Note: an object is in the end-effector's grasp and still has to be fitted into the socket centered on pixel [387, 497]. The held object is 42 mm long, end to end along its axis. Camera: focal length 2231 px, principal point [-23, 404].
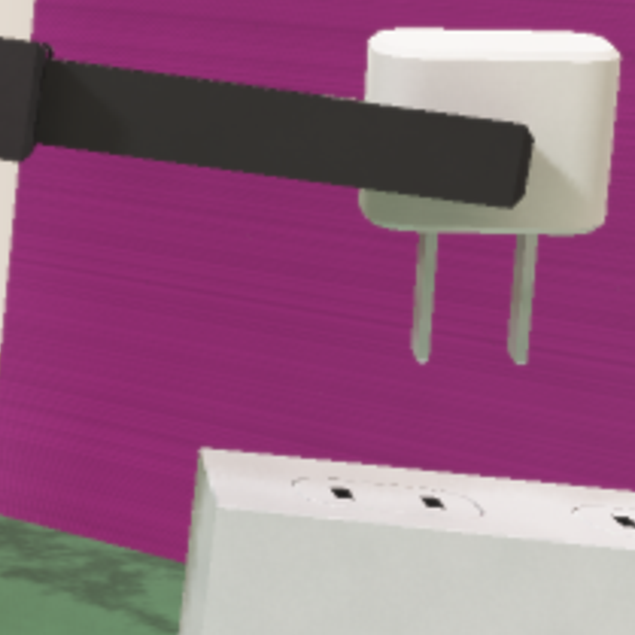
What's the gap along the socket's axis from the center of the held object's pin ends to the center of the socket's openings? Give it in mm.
23 mm

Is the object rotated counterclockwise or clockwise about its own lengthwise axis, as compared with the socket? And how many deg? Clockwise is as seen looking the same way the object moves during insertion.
0°

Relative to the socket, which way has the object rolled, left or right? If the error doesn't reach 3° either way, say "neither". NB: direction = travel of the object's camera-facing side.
neither

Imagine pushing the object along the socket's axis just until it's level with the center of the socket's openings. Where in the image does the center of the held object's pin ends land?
[446, 523]

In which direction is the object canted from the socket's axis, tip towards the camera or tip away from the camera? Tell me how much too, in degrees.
Away, 10°

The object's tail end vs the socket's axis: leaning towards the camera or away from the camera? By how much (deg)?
Towards, 10°

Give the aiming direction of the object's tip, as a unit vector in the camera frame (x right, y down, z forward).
[-0.01, 0.95, 0.31]

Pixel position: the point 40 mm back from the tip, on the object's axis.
[492, 55]

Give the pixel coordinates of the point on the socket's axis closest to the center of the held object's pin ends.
[407, 339]

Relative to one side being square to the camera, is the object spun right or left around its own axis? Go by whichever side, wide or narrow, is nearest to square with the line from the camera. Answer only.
Right

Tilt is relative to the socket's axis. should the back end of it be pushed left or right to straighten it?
right

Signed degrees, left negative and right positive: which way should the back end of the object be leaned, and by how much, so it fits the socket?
+3°

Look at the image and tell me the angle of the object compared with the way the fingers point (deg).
83°

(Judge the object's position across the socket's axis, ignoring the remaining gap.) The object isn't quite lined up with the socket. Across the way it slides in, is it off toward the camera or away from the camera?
toward

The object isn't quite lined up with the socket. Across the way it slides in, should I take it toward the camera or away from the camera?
away

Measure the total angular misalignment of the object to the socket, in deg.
10°
